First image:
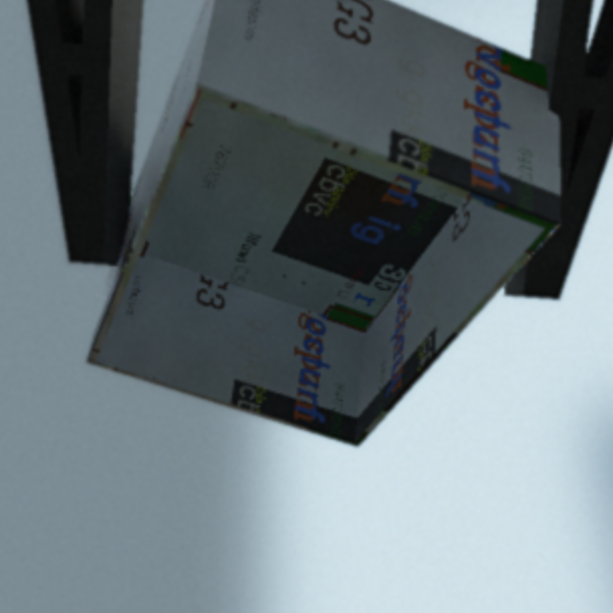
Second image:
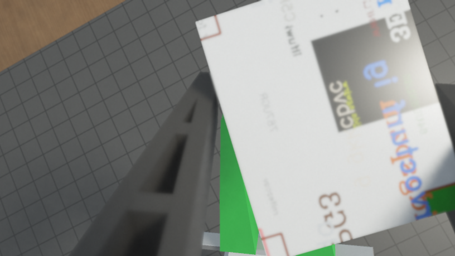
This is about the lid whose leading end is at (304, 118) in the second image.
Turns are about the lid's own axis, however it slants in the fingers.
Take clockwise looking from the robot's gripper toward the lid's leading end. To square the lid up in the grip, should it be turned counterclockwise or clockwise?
Clockwise
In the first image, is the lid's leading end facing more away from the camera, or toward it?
Toward
